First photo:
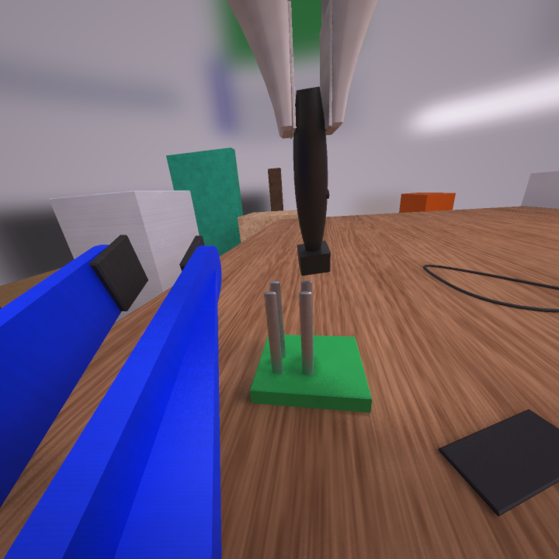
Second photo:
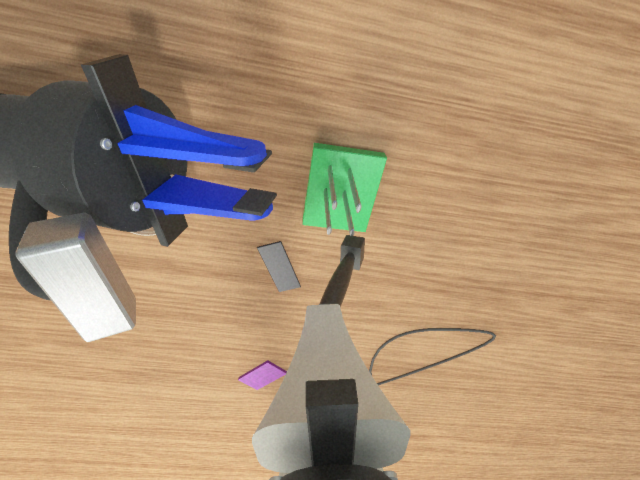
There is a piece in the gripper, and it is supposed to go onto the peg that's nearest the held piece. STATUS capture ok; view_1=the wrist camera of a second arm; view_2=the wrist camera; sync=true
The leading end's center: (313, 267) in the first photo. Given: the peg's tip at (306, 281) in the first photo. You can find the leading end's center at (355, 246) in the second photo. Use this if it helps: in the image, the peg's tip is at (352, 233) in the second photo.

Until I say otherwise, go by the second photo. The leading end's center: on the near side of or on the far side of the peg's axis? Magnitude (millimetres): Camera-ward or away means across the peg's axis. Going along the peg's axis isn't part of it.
Far side, 4.7 mm

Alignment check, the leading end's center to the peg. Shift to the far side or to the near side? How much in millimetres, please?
Near side, 4.7 mm

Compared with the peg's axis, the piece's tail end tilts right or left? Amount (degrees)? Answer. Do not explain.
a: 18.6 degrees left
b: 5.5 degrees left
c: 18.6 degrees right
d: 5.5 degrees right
a

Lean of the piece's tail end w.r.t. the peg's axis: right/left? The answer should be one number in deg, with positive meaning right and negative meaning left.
-18.6

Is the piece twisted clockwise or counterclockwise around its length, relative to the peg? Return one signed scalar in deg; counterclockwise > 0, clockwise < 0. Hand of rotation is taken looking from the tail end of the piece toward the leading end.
+10.7

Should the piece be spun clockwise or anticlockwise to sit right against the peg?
clockwise

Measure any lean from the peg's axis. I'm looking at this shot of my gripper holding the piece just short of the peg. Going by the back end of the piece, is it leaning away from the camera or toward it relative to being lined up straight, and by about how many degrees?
Toward the camera, 8.2°

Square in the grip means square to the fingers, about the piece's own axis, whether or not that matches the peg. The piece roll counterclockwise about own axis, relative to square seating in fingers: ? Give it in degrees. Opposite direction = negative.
+0.7
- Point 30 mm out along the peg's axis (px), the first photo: (304, 228)
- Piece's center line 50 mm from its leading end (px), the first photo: (310, 175)
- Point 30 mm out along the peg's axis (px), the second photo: (358, 264)
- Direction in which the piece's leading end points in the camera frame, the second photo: [0.31, -0.50, 0.81]
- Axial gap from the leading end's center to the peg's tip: 7.5 mm
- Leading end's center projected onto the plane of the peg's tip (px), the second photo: (353, 239)
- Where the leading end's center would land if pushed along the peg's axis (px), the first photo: (314, 279)

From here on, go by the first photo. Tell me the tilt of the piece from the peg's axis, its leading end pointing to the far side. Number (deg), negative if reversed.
+20.3

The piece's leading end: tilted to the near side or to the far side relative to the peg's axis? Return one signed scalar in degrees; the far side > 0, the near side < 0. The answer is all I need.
+20.3
